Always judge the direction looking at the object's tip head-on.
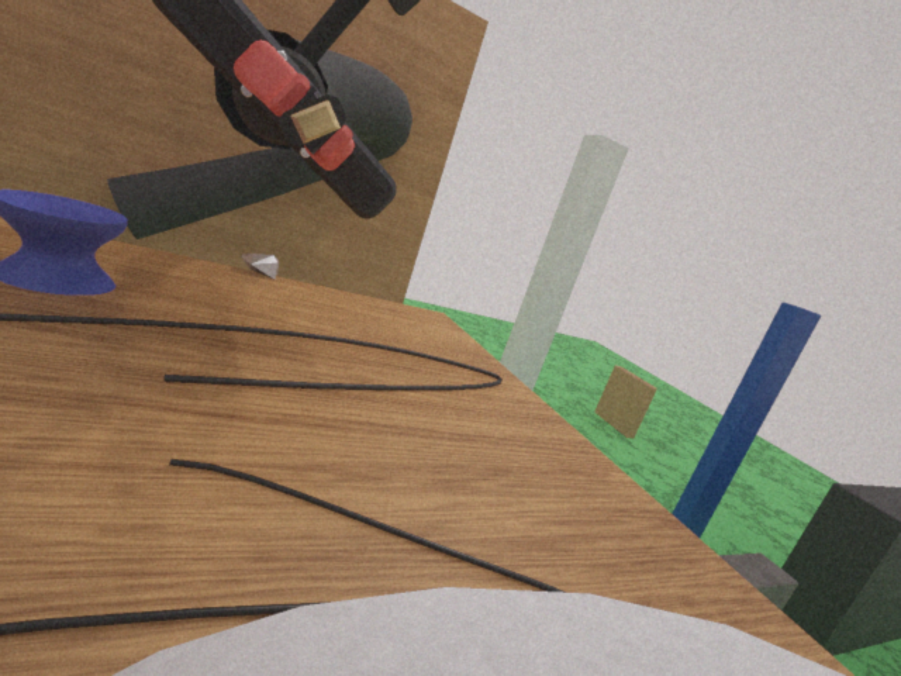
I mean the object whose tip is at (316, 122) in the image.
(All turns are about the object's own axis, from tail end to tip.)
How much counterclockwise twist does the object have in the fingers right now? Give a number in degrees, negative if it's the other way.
-20
